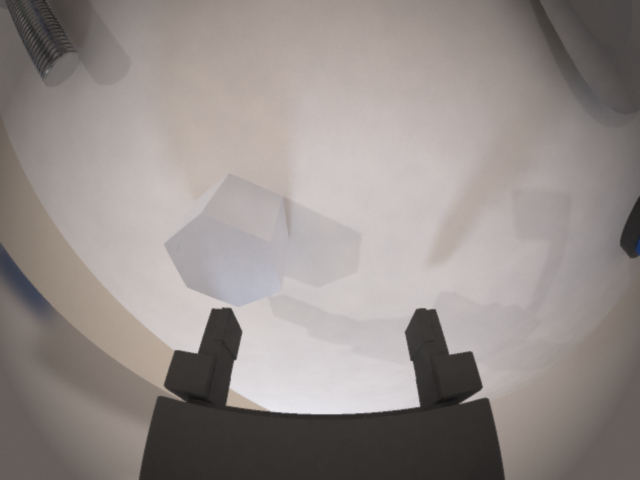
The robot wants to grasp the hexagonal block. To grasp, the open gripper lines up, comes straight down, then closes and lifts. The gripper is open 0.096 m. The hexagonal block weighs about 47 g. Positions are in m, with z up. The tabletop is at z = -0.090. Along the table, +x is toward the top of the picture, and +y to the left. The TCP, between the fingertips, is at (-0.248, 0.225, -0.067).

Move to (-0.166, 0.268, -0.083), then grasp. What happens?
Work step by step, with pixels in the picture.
Open fingertips: (128, 178) and (337, 162)
Their height above the table: 0.007 m
Way in: clear.
The fingers overlap it by 0.024 m from their tips.
They meet a corner or a slope.
That's too steep for friction to hold.
Answer: It slips out as the fingers close.
